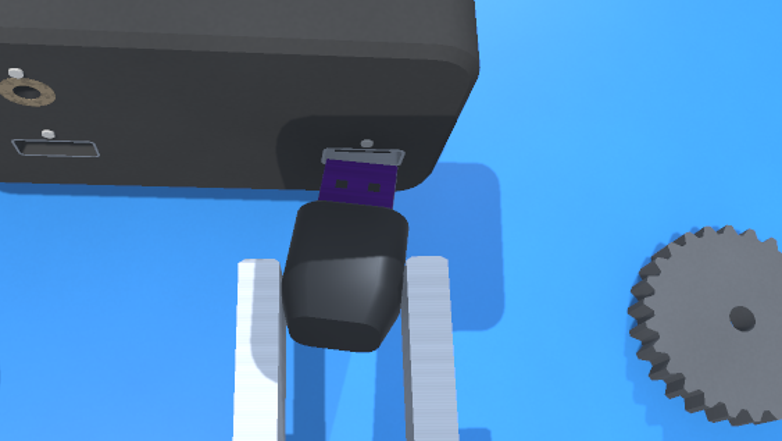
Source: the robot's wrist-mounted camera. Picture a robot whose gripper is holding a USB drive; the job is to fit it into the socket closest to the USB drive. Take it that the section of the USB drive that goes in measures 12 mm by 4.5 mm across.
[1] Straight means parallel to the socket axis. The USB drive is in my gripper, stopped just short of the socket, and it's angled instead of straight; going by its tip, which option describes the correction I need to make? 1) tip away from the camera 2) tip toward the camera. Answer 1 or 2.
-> 2
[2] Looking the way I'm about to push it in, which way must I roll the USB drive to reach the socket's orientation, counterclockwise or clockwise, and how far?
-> Clockwise, 6°.
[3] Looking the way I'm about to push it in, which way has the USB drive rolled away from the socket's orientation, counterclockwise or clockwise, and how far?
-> Counterclockwise, 6°.
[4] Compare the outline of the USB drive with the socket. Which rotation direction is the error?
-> Counterclockwise
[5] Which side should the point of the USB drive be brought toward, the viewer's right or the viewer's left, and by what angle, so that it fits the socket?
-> The viewer's left, 8°
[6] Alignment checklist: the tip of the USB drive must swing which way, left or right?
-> left
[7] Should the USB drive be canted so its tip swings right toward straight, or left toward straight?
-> Left
